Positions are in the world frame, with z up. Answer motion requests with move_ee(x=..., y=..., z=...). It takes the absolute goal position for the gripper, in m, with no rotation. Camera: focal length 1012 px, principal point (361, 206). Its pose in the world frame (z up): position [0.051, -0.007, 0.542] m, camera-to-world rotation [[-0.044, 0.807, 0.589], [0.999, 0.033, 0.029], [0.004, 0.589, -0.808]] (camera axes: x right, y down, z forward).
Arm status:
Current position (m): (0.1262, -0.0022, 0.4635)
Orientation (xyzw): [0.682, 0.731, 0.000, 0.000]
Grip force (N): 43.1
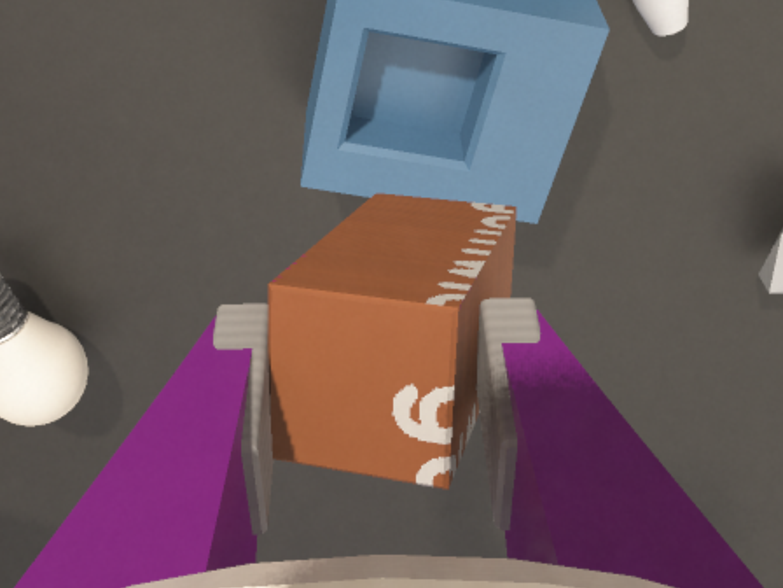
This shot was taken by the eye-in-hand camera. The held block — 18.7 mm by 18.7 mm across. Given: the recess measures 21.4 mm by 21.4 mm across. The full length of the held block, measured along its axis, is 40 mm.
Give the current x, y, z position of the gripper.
(0.1262, -0.0022, 0.4635)
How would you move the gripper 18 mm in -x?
move_ee(x=0.1082, y=-0.0022, z=0.4635)
